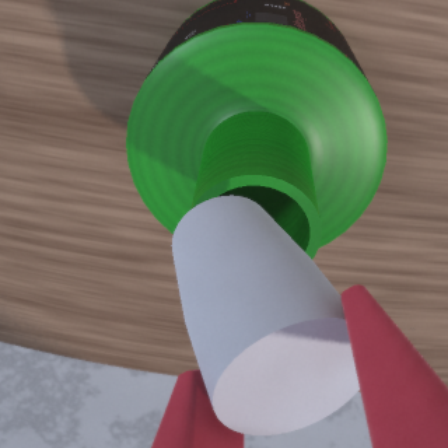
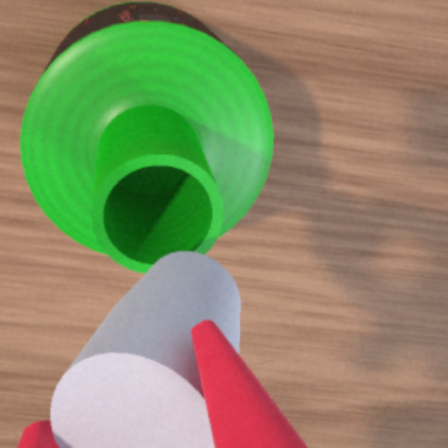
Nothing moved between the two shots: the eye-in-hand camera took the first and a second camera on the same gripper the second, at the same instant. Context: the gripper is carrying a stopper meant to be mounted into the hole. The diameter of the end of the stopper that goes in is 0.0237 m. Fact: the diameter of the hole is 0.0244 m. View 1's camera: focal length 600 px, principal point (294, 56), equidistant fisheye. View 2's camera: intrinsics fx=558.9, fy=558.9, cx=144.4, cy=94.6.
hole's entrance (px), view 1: (254, 234)
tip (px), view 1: (222, 239)
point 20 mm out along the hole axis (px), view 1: (253, 289)
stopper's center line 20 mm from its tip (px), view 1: (257, 308)
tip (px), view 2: (191, 296)
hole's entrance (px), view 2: (158, 216)
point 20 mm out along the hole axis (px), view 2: (165, 266)
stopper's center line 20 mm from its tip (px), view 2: (165, 359)
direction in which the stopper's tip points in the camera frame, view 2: [0.29, -0.18, 0.94]
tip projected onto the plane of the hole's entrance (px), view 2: (182, 252)
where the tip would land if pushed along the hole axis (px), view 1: (226, 197)
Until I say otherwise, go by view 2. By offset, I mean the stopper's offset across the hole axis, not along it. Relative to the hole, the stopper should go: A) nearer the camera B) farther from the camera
A
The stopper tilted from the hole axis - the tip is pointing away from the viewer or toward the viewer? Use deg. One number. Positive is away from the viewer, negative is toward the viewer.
8
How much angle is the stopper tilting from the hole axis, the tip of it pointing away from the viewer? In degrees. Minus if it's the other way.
8
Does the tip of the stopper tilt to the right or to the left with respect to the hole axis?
right
